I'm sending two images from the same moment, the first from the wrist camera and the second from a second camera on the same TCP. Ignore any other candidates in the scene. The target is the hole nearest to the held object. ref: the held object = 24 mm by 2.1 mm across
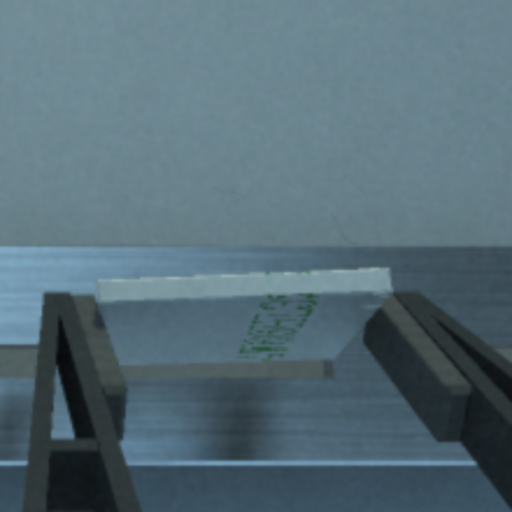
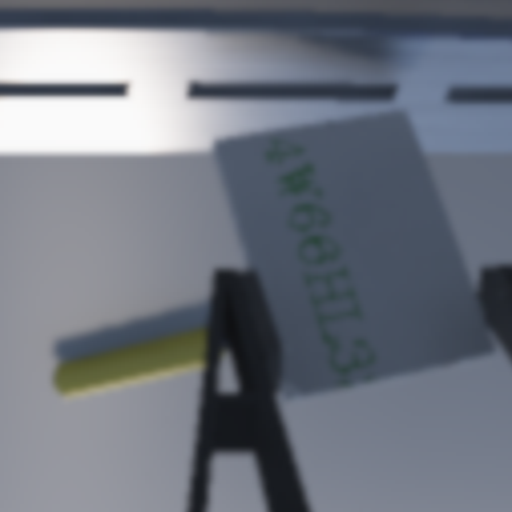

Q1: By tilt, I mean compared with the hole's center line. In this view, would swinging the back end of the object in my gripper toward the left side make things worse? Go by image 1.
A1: Yes

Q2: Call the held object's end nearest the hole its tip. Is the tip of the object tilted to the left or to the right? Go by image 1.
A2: The tip is tilted to the right.

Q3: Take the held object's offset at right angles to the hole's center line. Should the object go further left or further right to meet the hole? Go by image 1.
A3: right
